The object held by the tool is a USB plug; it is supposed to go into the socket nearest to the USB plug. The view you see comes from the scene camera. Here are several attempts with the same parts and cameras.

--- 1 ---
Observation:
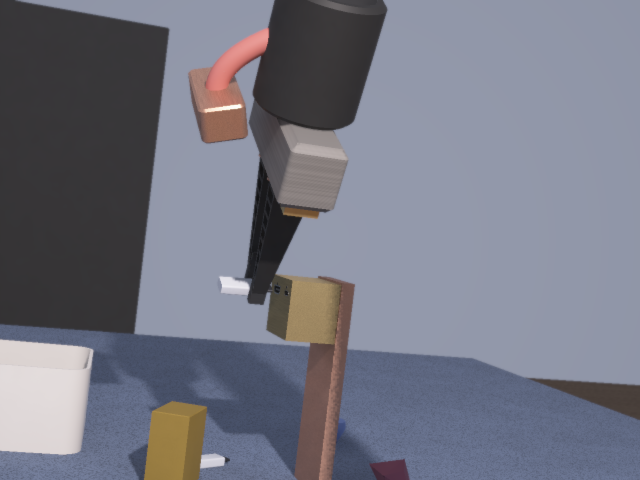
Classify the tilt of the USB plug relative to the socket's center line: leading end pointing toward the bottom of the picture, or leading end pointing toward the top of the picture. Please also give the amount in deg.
up, 1 degree

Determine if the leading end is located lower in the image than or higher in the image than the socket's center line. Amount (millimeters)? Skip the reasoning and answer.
higher, 2 mm
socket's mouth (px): [286, 293]
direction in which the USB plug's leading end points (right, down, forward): [0.93, 0.09, 0.36]
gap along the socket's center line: 12 mm

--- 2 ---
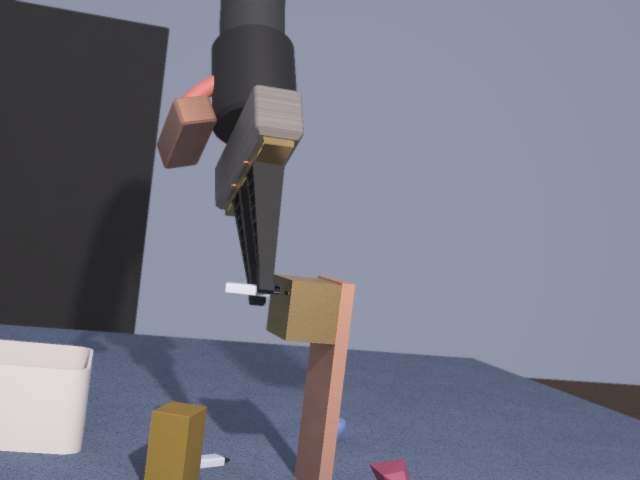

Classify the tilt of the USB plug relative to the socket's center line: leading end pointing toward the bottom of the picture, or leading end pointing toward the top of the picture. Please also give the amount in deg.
0 degrees

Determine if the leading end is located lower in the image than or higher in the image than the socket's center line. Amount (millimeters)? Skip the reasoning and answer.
0 mm
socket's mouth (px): [286, 293]
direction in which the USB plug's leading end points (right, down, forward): [0.99, 0.10, 0.03]
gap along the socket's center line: 6 mm

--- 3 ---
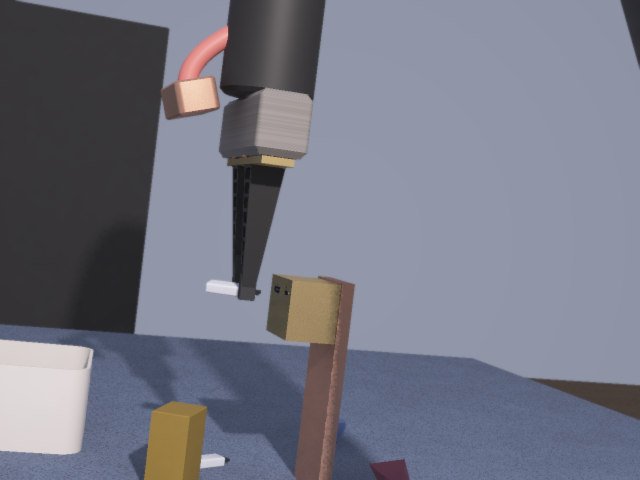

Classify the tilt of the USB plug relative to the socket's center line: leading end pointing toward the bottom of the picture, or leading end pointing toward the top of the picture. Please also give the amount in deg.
down, 3 degrees

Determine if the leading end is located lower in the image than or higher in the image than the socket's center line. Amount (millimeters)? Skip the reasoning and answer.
lower, 2 mm
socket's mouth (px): [286, 293]
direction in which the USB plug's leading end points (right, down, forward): [0.97, 0.12, -0.20]
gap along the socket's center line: 19 mm
